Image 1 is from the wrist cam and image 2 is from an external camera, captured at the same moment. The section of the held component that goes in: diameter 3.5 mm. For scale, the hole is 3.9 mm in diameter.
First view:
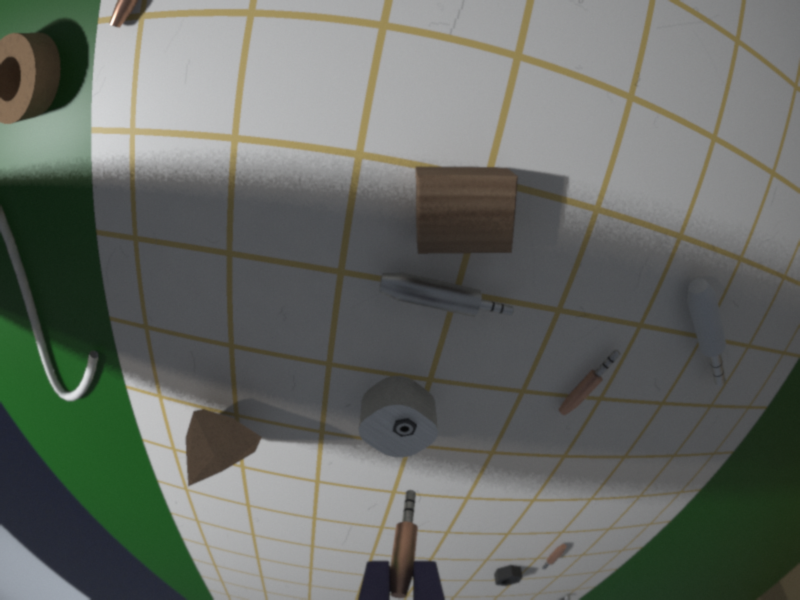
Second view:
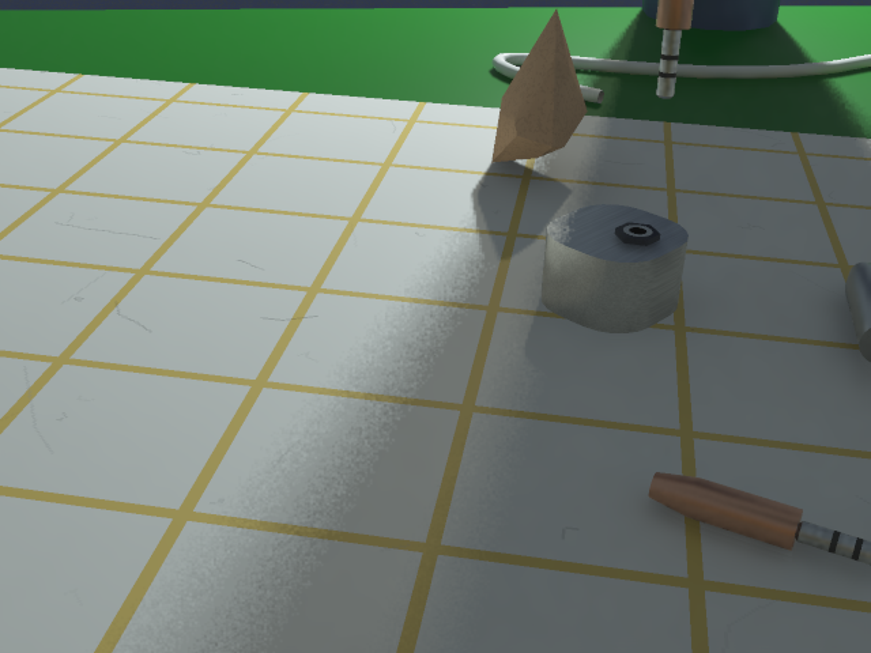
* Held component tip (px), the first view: (411, 491)
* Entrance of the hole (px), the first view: (404, 429)
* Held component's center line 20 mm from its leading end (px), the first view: (405, 543)
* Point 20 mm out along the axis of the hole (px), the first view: (404, 469)
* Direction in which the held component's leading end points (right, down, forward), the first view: [0.11, -0.47, 0.88]
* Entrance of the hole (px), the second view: (637, 230)
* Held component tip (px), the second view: (664, 97)
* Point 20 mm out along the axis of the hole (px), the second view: (649, 143)
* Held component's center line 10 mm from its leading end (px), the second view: (670, 47)
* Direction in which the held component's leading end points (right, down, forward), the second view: [-0.04, 0.92, 0.39]
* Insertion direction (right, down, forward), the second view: [-0.03, 0.87, 0.49]
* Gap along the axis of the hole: 30.6 mm
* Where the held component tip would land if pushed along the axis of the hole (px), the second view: (646, 234)
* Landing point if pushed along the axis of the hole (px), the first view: (409, 426)
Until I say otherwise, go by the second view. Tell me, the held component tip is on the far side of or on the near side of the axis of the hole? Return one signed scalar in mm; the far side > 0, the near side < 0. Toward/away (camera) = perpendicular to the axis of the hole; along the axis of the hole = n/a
-1.5
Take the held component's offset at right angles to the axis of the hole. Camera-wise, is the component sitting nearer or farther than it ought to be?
nearer
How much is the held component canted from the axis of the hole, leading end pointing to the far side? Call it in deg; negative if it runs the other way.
-6.0
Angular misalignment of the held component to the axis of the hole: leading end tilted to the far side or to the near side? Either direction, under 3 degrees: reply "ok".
Near side
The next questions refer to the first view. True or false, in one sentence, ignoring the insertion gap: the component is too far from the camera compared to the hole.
False, it is not too far from the camera.
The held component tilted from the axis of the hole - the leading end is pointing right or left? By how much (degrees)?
6.0 degrees right
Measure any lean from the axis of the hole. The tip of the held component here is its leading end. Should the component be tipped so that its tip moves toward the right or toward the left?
Its tip should move toward the left.
